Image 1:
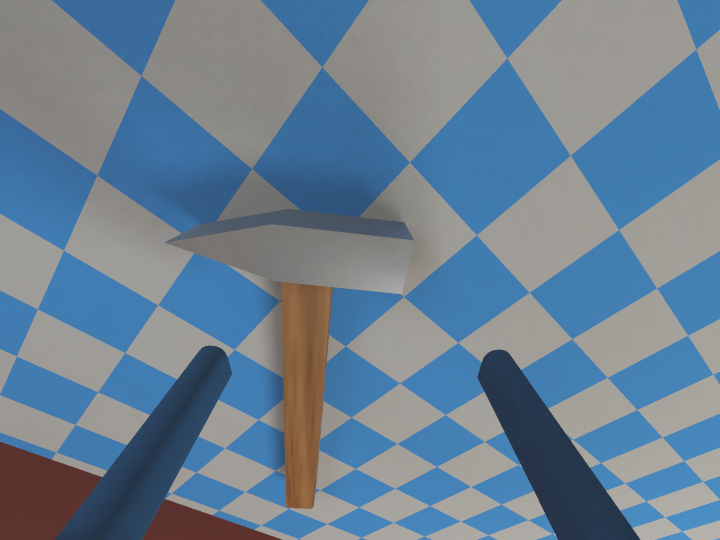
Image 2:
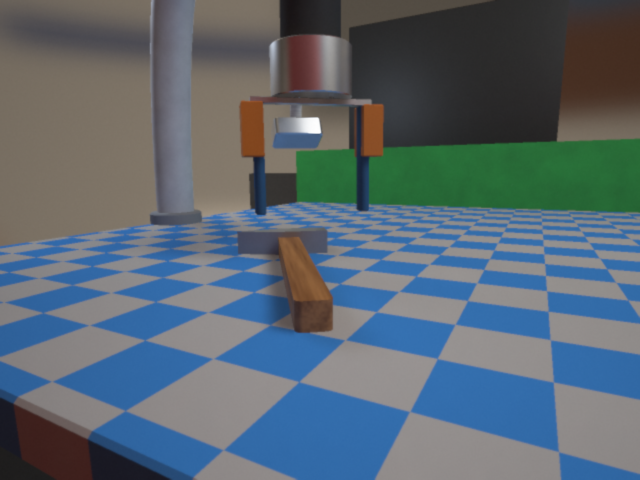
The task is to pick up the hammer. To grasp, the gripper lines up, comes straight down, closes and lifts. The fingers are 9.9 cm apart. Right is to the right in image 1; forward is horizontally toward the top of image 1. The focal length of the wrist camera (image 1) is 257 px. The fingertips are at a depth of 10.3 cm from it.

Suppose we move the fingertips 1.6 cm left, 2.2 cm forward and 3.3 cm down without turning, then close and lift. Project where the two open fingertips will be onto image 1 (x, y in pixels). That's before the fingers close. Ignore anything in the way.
(216, 273) and (425, 277)

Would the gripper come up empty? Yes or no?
No

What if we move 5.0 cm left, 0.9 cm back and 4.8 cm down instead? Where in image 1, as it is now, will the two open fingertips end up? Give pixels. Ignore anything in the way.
(185, 308) and (356, 311)

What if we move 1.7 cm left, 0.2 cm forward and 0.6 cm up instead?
(177, 369) and (440, 372)

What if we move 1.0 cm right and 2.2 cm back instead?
(265, 399) and (491, 402)
